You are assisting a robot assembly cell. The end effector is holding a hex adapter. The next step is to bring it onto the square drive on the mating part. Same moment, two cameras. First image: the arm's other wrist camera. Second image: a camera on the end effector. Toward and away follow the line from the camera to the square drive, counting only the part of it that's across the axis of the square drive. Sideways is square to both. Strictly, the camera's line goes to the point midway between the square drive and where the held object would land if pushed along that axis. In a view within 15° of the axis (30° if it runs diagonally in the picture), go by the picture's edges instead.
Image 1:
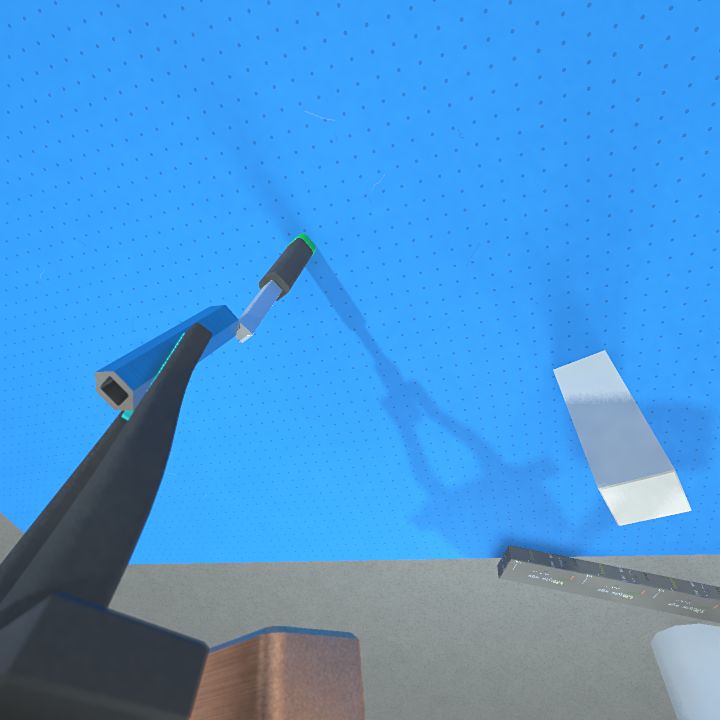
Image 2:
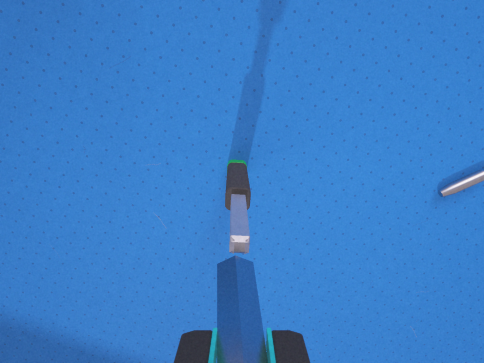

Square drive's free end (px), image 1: (239, 335)
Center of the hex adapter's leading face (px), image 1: (223, 320)
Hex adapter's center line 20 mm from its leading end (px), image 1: (185, 345)
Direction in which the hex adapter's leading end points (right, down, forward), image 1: [0.31, -0.45, 0.83]
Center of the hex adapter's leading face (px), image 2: (235, 269)
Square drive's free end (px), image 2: (239, 247)
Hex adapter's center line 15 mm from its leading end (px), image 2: (238, 311)
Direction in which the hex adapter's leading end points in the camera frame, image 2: [-0.08, -0.50, 0.86]
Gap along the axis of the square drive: 1.4 mm
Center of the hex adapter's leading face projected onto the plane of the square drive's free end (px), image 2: (235, 266)
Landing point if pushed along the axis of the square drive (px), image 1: (225, 318)

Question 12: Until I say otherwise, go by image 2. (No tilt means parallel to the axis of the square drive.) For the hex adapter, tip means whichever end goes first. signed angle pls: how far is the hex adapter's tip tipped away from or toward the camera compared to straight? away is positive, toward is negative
-12°

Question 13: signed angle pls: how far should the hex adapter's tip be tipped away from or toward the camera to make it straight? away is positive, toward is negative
+12°

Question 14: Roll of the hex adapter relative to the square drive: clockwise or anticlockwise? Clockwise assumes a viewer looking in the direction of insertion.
Anticlockwise

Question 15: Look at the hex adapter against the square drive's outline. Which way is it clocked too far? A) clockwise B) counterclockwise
B

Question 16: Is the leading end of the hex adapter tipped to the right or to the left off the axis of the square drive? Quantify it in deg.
3 degrees left

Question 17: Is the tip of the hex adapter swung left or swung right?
It's swung left.

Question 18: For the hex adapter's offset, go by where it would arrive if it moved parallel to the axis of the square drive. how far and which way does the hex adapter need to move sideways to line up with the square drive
1.6 mm right

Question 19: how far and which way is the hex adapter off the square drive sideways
1.6 mm left

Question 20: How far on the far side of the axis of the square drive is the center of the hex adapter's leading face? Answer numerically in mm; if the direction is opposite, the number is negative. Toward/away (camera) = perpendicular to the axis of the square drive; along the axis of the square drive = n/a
+7.3
